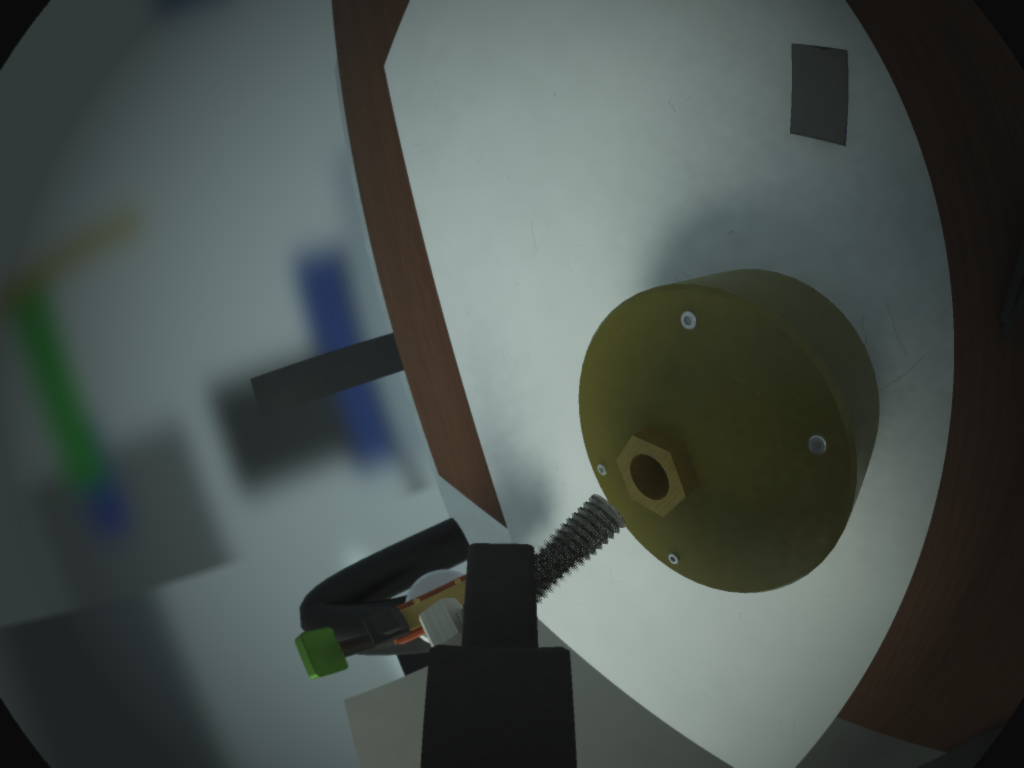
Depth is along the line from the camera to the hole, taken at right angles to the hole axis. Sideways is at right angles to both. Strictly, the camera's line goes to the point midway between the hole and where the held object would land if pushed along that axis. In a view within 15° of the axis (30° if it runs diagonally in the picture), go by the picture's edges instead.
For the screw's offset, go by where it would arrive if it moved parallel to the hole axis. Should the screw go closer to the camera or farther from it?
Closer
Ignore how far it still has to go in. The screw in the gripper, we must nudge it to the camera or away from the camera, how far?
To the camera, 2 mm.
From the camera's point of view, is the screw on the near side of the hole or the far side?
The far side.
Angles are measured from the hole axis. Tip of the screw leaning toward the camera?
Yes
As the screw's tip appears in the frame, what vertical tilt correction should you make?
Tip tilted down
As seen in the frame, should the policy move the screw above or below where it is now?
Above
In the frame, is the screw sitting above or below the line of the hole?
Below
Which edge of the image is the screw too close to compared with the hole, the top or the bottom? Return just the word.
bottom
